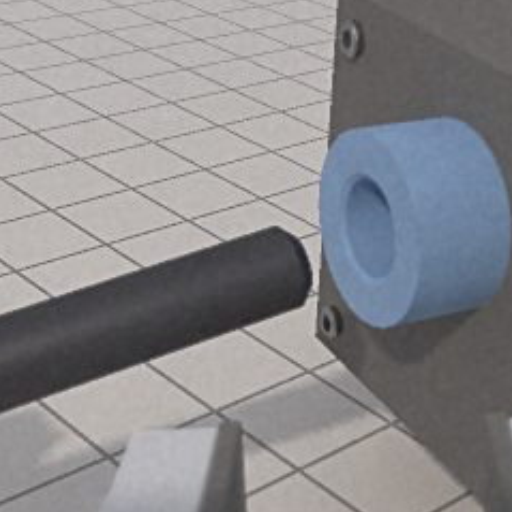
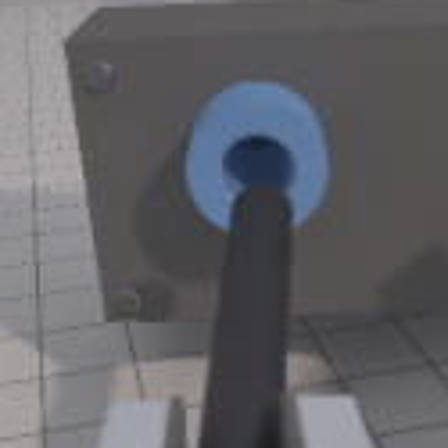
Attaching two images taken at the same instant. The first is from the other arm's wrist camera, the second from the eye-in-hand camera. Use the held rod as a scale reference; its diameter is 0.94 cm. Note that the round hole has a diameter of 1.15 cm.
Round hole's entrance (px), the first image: (365, 229)
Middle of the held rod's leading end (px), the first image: (301, 262)
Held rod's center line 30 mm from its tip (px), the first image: (34, 352)
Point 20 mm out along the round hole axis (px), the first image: (202, 257)
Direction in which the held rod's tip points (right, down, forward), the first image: [0.88, -0.32, 0.35]
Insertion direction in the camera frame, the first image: [0.85, -0.18, 0.49]
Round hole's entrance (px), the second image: (257, 172)
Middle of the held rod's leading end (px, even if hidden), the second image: (262, 204)
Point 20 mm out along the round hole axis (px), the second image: (255, 220)
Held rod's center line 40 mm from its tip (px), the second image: (245, 391)
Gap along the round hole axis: 8.6 mm
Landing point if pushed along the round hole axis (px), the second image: (262, 184)
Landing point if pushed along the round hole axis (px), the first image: (368, 249)

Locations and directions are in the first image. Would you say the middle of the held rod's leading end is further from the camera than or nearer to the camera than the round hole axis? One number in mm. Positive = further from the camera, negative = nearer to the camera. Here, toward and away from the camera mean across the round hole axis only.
0.3

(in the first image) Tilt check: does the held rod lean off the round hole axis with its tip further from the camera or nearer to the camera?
Nearer

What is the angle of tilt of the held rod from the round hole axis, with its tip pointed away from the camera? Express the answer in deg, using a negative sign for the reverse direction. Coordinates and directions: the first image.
-8

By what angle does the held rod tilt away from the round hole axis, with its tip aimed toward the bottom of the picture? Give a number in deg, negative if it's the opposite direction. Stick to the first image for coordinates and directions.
-8

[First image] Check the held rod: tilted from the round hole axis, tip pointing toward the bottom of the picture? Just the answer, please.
No

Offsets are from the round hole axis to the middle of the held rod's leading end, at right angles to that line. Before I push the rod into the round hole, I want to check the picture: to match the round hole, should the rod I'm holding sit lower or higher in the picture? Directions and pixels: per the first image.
higher

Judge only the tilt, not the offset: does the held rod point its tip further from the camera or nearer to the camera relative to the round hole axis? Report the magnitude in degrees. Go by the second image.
Nearer, 11°

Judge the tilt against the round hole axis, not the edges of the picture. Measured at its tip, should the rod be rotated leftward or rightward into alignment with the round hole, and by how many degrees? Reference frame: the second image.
Leftward, 3°

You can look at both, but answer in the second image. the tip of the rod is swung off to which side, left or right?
right
